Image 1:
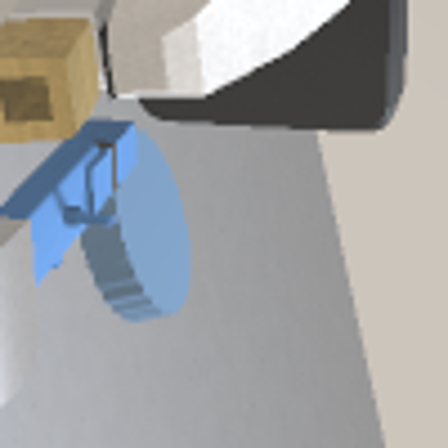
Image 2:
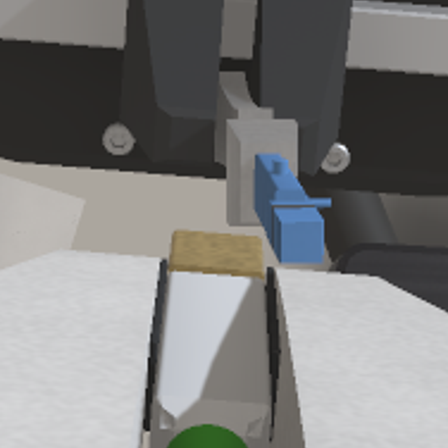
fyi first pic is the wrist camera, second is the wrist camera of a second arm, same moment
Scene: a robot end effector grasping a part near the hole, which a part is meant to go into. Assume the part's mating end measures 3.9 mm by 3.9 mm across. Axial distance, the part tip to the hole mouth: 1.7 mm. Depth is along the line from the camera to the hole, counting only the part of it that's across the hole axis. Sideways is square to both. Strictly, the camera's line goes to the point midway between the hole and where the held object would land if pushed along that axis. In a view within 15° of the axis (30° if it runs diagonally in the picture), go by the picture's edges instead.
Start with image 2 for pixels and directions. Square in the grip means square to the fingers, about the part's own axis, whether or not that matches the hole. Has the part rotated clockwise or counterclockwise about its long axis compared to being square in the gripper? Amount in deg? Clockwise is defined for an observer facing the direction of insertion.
4 degrees clockwise

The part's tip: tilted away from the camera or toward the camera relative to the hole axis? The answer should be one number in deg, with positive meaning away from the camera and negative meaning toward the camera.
-4

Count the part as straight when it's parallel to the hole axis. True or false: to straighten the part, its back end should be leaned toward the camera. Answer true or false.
true

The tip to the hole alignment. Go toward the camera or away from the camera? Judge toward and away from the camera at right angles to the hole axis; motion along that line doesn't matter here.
Away

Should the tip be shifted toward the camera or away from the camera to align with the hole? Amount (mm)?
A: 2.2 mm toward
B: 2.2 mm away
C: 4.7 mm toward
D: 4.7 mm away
B

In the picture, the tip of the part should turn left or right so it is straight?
left

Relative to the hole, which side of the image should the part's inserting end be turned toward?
Left
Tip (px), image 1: (114, 140)
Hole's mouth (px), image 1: (25, 100)
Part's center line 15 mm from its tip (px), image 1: (50, 210)
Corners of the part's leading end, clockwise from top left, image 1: (90, 117), (135, 120), (137, 163), (92, 159)
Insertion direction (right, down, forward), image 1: [-0.02, -0.44, 0.90]
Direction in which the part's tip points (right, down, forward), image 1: [0.07, -0.36, 0.93]
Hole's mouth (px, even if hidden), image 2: (213, 275)
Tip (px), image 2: (302, 242)
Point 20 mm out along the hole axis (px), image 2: (216, 207)
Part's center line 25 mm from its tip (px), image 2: (268, 184)
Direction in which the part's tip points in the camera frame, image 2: [0.06, 0.12, -0.99]
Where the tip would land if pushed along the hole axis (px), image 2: (302, 248)
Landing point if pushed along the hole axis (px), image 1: (118, 131)

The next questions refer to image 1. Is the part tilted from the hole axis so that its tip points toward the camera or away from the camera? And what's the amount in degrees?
1 degree away

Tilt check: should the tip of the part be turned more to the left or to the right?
left

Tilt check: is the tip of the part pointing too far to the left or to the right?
right
